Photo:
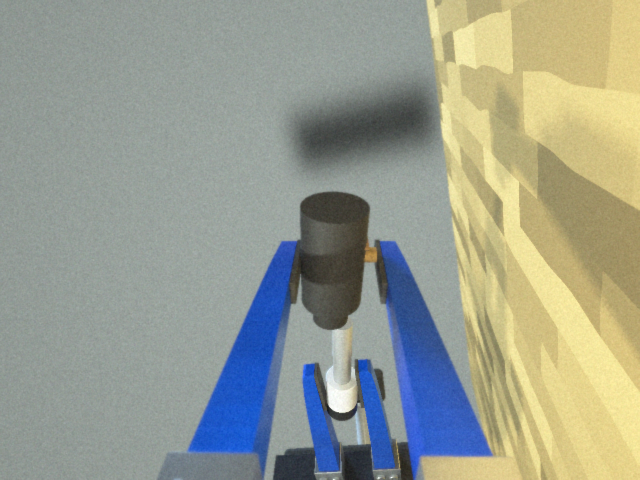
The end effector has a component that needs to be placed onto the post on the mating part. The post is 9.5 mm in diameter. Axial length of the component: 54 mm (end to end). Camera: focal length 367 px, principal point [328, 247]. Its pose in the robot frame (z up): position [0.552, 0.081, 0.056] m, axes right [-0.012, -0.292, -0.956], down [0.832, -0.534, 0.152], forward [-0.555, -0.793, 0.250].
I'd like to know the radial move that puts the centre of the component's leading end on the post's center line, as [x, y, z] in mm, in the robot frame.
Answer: [-4.8, -3.3, -4.7]
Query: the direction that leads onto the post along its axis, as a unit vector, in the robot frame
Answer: [0.36, -0.90, 0.25]
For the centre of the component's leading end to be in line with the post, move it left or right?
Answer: Right
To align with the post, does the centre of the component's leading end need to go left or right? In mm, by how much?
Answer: Right, 5.5 mm
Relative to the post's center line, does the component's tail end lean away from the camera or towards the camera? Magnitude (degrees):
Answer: Away, 1 degree
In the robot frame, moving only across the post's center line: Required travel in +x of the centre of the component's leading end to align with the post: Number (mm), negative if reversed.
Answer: -4.8
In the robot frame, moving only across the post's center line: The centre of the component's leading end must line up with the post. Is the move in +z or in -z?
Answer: -z
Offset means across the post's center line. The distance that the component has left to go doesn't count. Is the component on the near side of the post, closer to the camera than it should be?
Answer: Yes
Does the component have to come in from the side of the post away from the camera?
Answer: No
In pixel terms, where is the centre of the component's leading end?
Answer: [330, 317]
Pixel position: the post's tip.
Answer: [342, 322]
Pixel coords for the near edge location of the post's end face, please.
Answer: [342, 330]
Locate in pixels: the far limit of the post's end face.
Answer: [342, 315]
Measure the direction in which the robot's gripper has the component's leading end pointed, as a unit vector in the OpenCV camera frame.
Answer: [-0.03, 0.83, 0.55]
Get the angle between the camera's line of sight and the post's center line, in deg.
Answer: 44 degrees
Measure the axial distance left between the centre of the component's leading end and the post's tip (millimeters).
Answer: 8.4 mm
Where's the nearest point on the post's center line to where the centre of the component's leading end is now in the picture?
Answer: [342, 309]
